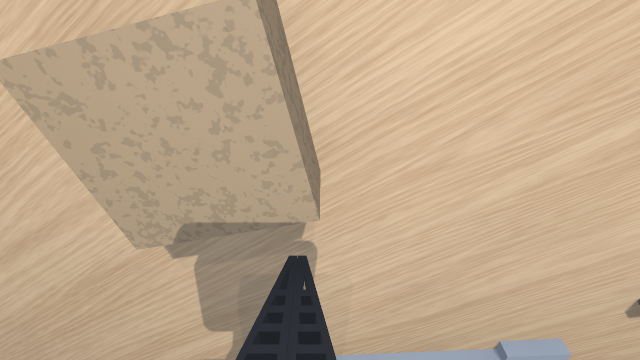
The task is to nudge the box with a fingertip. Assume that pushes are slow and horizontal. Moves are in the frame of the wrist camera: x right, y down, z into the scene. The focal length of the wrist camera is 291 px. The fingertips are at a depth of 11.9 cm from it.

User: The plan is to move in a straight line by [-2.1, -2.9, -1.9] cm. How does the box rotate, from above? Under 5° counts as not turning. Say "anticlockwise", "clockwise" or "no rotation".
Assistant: no rotation

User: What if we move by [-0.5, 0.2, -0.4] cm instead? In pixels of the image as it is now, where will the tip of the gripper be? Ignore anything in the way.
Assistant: [284, 268]
